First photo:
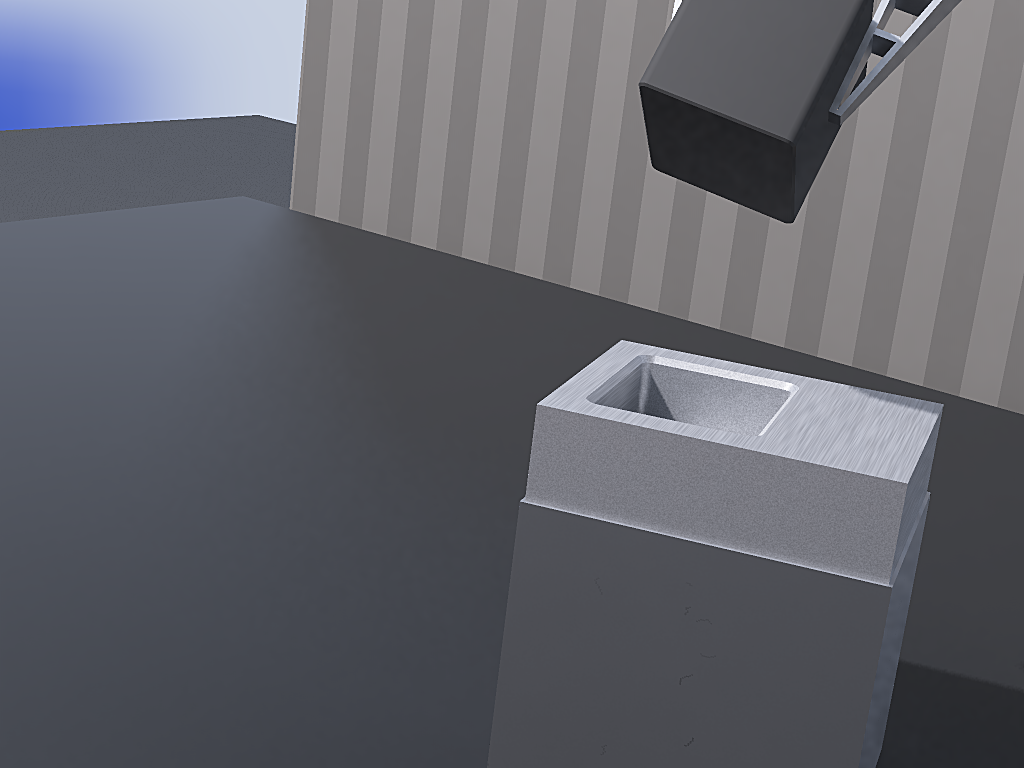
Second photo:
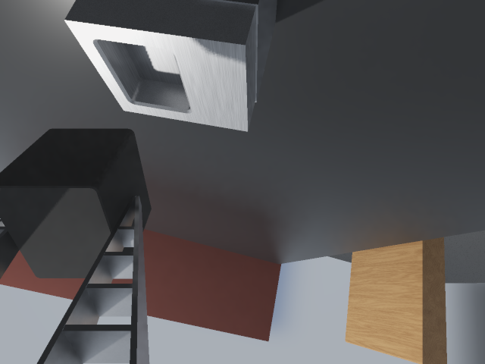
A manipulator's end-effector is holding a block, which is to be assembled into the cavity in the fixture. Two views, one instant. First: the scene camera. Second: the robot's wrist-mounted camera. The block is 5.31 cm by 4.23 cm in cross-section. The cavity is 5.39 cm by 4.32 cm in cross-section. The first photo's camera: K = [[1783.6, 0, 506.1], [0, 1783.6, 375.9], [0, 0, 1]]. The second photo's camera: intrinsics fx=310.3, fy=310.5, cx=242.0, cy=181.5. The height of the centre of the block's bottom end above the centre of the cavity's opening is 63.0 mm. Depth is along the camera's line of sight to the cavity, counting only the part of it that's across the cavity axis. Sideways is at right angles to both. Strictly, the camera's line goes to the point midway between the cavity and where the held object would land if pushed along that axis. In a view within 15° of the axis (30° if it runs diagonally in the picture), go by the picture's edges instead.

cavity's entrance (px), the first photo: (696, 392)
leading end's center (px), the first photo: (718, 157)
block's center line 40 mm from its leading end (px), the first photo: (783, 28)
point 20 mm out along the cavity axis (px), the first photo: (707, 320)
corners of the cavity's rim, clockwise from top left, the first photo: (589, 400), (645, 355), (794, 385), (754, 435)
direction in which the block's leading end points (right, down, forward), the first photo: [-0.45, 0.87, -0.20]
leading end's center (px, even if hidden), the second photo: (104, 173)
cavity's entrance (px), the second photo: (148, 81)
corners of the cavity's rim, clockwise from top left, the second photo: (94, 41), (171, 52), (190, 112), (130, 102)
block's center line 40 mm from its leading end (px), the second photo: (70, 225)
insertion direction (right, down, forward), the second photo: [0.21, -0.91, 0.36]
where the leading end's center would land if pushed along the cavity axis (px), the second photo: (142, 80)
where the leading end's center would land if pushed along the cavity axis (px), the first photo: (683, 390)
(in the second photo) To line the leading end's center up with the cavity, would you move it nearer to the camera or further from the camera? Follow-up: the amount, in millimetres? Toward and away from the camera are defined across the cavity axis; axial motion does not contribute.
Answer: nearer, 1.9 mm
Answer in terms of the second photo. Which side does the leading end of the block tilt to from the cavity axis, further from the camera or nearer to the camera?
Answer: further
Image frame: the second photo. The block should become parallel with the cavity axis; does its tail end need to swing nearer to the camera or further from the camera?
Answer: further
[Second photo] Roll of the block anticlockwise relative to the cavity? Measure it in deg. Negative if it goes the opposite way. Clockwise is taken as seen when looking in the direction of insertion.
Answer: 1.7
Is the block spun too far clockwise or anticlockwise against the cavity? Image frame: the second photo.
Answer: anticlockwise
